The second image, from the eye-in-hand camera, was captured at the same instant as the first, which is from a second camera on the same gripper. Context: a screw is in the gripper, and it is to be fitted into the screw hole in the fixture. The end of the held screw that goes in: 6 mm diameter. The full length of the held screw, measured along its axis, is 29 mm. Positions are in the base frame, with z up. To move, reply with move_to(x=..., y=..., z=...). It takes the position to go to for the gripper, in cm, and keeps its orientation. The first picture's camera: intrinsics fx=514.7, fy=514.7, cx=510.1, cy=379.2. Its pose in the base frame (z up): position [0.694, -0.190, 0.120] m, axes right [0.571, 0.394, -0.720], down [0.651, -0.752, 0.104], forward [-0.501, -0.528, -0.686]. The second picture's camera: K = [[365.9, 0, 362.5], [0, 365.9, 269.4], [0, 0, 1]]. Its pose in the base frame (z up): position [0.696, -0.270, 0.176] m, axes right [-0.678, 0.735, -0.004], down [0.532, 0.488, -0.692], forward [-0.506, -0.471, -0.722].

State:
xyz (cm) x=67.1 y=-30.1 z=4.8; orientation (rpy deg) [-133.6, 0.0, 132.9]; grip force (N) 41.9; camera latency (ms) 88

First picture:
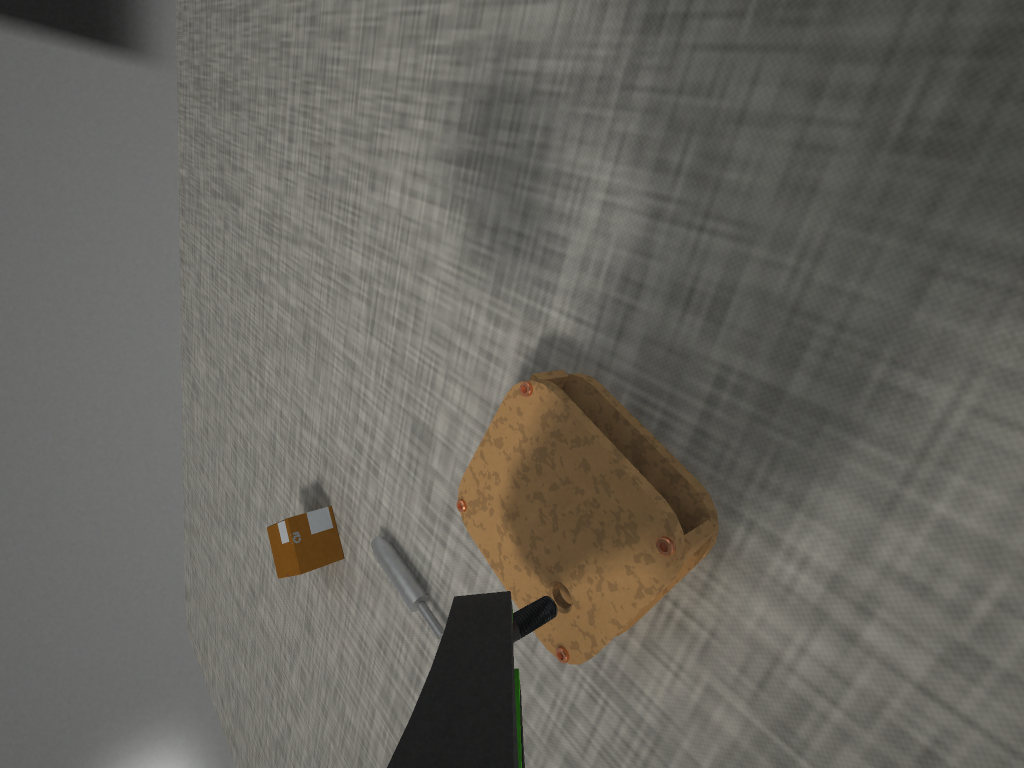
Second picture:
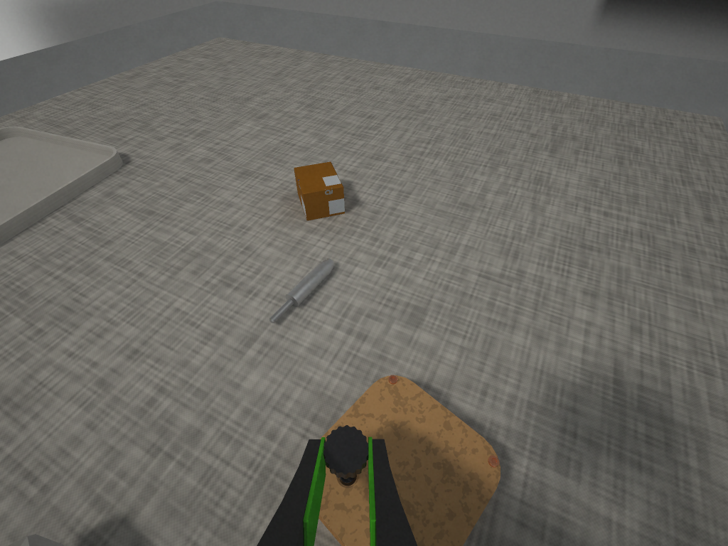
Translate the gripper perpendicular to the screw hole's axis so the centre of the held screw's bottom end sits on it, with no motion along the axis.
move_to(x=67.0, y=-30.2, z=4.8)
